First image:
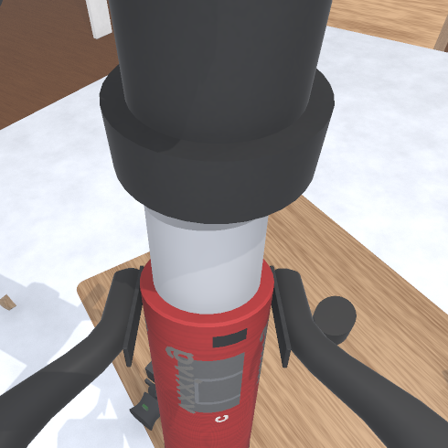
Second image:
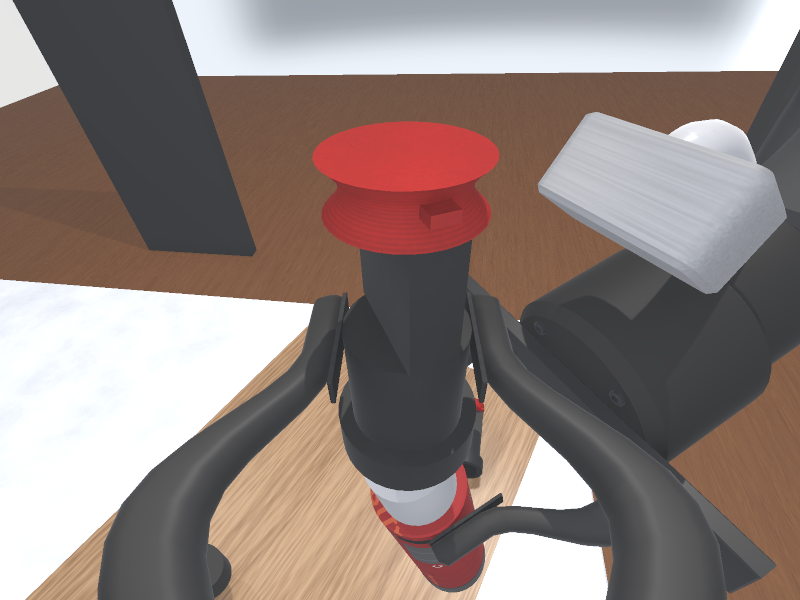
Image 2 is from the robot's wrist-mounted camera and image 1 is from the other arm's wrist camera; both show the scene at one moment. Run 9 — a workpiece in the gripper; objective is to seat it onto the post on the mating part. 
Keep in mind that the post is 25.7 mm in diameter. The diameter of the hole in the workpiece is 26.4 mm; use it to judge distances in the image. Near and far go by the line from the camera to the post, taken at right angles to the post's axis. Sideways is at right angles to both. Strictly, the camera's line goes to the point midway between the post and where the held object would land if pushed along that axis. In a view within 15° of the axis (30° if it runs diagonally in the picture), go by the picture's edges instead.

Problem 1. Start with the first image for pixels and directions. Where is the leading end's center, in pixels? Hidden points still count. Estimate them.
(214, 152)

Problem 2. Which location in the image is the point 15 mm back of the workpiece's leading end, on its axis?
(217, 65)

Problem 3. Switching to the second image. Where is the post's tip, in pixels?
(404, 455)

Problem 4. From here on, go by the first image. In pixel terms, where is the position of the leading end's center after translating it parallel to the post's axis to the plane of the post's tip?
(213, 205)

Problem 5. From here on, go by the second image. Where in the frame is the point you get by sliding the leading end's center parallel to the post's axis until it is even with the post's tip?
(414, 444)

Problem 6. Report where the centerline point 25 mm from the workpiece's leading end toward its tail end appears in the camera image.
(406, 368)

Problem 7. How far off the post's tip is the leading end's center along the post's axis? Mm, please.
10.7 mm

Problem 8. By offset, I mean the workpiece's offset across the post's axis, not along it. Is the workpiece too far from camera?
Yes

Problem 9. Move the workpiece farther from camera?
No

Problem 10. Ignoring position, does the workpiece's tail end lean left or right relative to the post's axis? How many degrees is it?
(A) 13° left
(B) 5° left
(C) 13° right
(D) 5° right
C

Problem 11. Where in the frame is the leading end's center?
(407, 428)

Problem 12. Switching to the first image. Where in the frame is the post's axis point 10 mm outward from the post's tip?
(206, 147)

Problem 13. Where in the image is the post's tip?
(206, 195)

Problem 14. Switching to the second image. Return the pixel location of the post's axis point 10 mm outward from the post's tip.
(397, 440)

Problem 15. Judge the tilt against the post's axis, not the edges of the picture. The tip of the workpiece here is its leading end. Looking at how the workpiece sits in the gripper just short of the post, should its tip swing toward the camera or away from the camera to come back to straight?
Its tip should swing 2° away from the camera.

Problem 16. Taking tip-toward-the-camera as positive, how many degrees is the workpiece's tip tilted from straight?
2 degrees
